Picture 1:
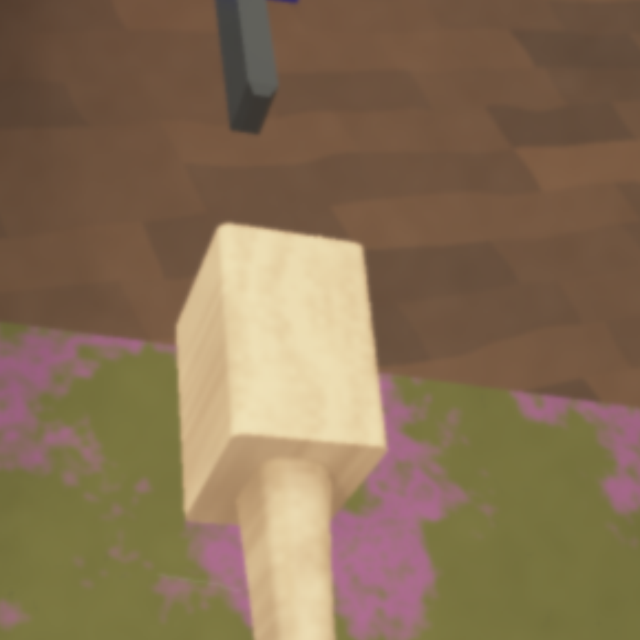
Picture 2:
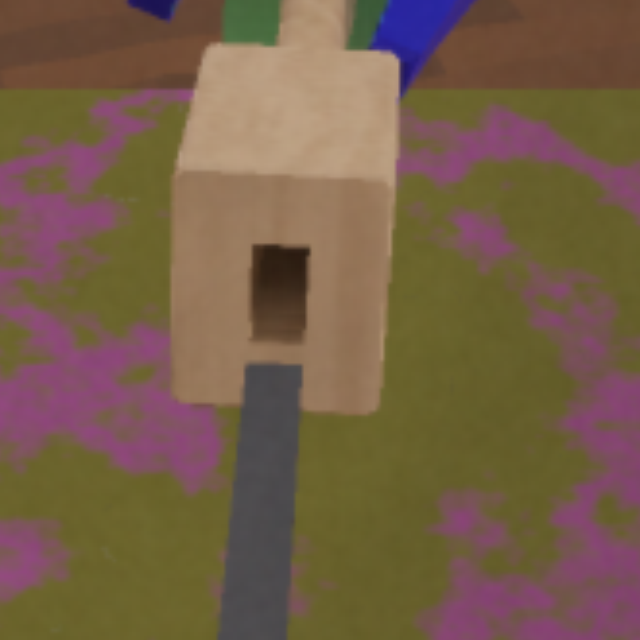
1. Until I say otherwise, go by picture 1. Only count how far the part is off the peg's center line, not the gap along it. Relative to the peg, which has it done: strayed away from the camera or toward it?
away

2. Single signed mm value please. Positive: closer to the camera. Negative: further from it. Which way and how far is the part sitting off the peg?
-3.8

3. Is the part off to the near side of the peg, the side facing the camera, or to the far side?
far

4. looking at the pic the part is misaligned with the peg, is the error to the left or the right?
to the left

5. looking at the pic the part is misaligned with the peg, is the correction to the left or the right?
to the right

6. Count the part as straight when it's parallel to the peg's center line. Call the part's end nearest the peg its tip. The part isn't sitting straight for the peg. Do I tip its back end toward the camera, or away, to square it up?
Toward

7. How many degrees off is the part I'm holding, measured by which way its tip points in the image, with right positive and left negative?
2.1°
